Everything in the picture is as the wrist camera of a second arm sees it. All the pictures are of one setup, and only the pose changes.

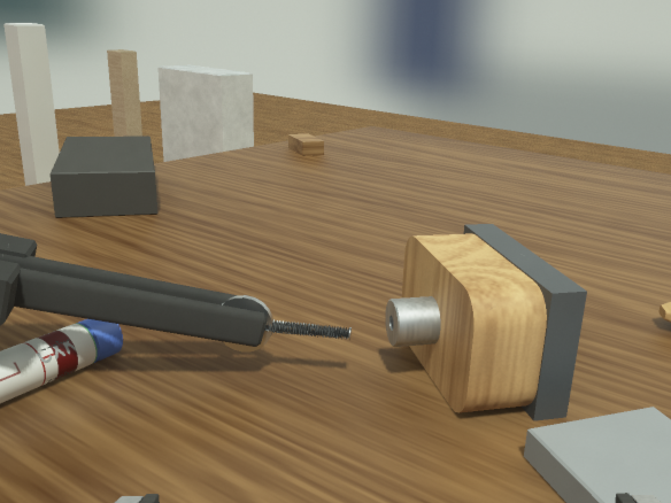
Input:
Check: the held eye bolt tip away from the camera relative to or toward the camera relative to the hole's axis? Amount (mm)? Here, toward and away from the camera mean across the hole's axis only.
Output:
Away, 1.9 mm
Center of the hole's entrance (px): (391, 323)
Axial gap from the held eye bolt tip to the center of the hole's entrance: 12.0 mm

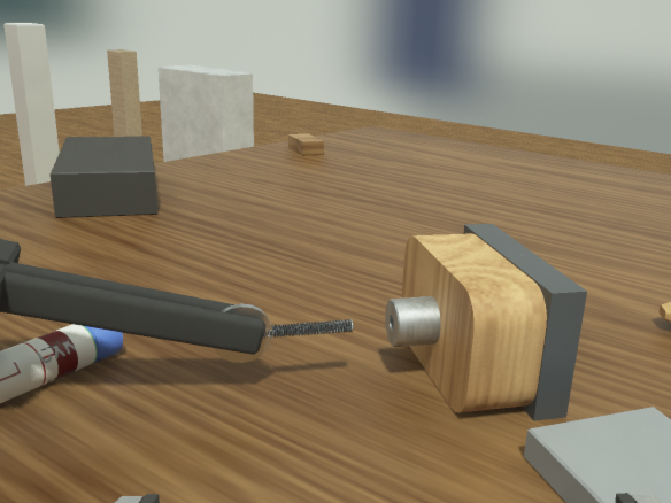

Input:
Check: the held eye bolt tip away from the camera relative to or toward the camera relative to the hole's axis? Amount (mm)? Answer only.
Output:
0.0 mm
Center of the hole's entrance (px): (391, 323)
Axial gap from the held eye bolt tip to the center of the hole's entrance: 12.0 mm

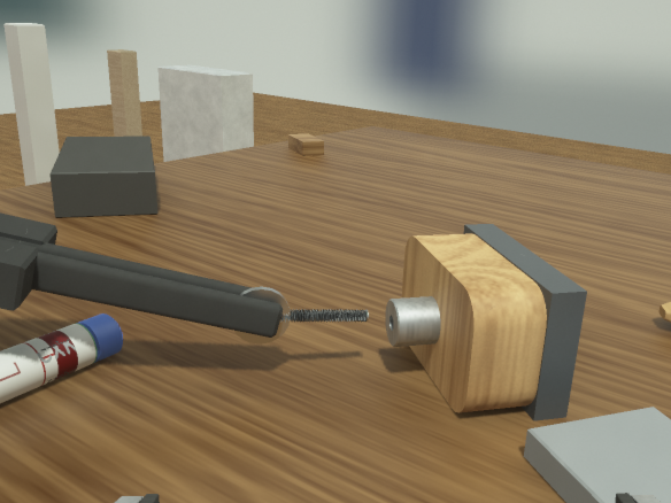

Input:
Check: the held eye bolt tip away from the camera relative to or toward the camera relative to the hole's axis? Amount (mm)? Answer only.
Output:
Away, 4.6 mm
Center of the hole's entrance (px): (391, 323)
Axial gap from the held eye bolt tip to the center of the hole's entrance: 6.1 mm

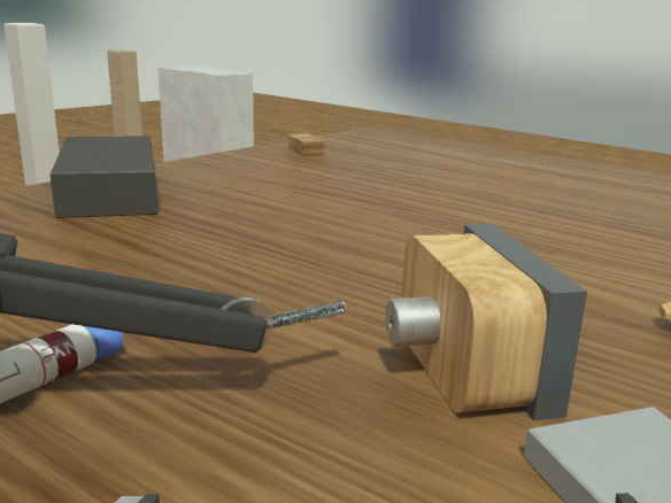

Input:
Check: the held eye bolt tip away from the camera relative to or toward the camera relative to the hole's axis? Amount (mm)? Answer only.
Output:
Away, 4.8 mm
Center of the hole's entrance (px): (391, 323)
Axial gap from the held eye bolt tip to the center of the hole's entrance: 13.3 mm

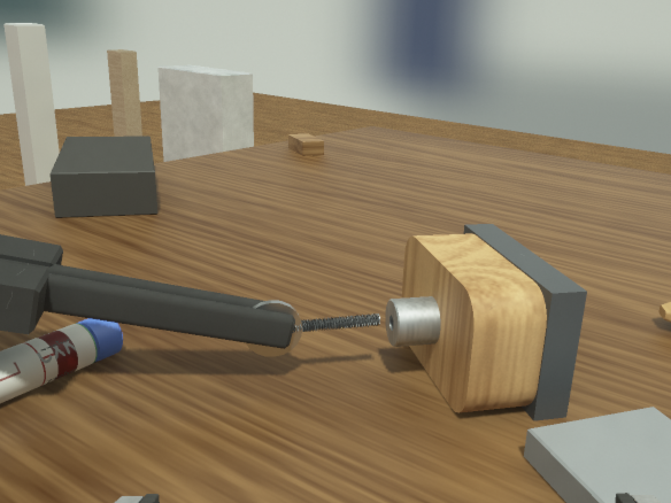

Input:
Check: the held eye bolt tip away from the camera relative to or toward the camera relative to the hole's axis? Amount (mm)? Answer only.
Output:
Away, 3.1 mm
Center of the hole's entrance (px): (391, 323)
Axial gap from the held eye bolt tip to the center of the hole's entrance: 2.9 mm

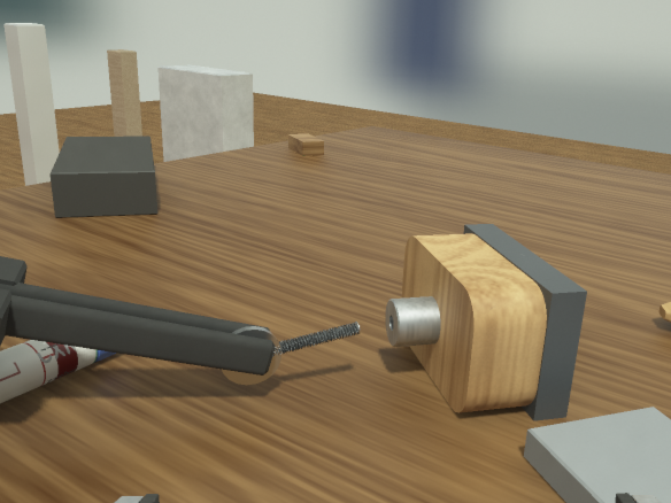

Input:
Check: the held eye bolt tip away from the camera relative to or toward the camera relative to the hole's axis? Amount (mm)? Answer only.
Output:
Toward, 2.2 mm
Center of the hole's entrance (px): (391, 323)
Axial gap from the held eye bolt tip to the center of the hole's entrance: 10.6 mm

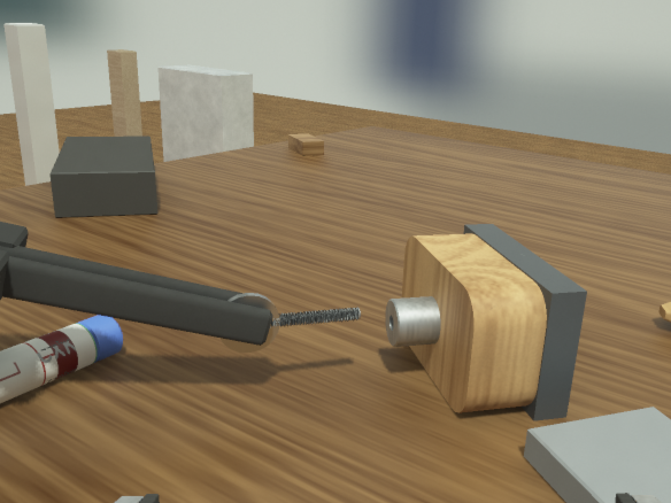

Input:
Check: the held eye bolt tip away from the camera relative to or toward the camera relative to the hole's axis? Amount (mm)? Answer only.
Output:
Toward, 2.8 mm
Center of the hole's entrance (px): (391, 323)
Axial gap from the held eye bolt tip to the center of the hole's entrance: 10.3 mm

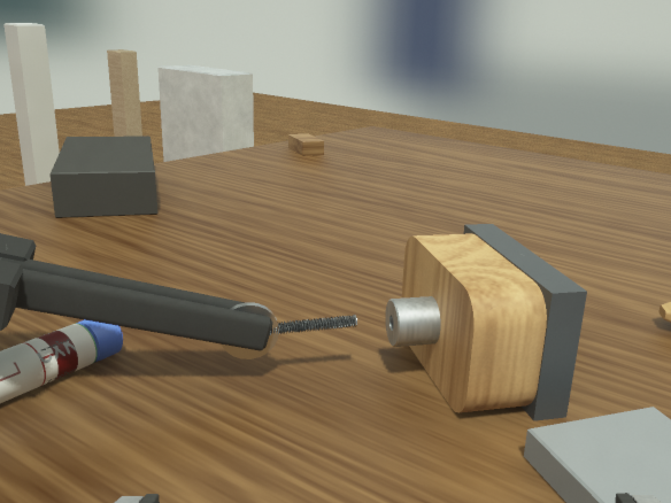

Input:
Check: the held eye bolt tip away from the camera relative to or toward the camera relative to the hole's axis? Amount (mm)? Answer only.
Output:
Away, 4.8 mm
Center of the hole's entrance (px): (391, 323)
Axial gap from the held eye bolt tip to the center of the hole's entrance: 9.5 mm
